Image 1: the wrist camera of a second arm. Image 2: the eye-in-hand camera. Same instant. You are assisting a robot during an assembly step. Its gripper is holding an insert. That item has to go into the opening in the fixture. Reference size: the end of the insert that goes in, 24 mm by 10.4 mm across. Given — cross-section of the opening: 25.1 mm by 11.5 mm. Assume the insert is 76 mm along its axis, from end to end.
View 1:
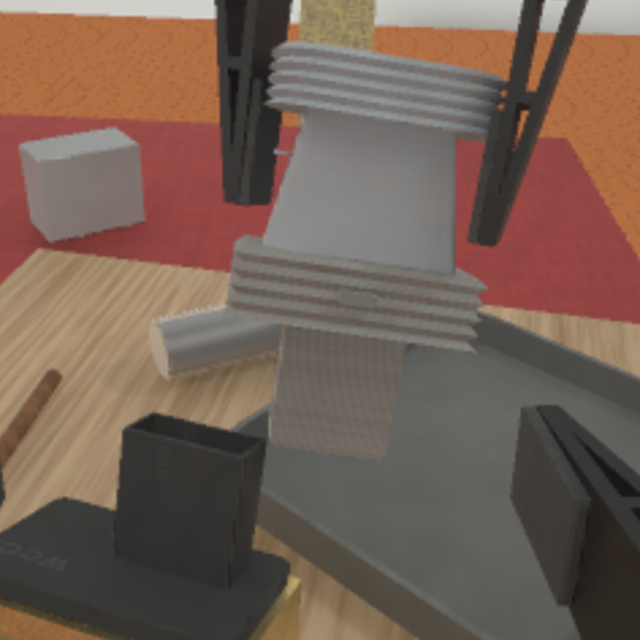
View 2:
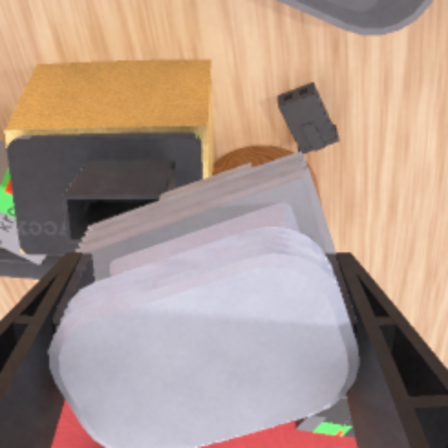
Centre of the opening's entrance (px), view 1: [196, 433]
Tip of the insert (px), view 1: [324, 445]
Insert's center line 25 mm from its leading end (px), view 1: [344, 329]
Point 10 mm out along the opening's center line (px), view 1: [201, 388]
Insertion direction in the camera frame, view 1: [-0.14, 0.96, 0.26]
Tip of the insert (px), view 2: [212, 195]
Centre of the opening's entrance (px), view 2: [114, 219]
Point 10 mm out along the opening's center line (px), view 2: [107, 235]
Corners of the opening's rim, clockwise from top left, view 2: [66, 199], [160, 199], [162, 239], [71, 239]
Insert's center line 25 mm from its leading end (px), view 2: [210, 233]
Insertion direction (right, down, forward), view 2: [0.00, -0.41, 0.91]
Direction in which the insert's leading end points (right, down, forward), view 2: [-0.01, -0.38, 0.92]
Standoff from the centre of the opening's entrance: 1.5 mm
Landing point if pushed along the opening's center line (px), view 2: [212, 193]
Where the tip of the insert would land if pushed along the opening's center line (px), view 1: [323, 451]
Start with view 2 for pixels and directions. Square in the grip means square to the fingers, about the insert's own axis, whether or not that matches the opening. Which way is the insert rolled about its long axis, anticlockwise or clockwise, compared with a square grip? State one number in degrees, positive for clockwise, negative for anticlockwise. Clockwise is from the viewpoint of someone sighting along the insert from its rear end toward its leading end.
-20
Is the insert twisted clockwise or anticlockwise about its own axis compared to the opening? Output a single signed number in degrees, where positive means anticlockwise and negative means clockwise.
+20
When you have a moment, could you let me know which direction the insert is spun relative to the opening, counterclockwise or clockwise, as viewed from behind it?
Counterclockwise
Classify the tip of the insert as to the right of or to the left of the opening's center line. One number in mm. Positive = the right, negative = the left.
+22.9
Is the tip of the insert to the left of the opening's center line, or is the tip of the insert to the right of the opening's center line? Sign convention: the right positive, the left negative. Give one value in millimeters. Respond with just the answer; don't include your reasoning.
+22.9
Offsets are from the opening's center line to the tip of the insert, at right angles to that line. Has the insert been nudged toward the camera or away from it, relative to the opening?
Toward it
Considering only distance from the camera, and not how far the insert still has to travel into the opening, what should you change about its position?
Move it farther from the camera
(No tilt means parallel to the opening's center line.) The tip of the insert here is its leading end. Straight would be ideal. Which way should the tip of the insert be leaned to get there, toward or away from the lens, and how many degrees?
Toward the lens, 2°
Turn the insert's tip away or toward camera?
toward
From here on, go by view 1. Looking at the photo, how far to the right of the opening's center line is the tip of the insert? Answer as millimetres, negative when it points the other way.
+26.9
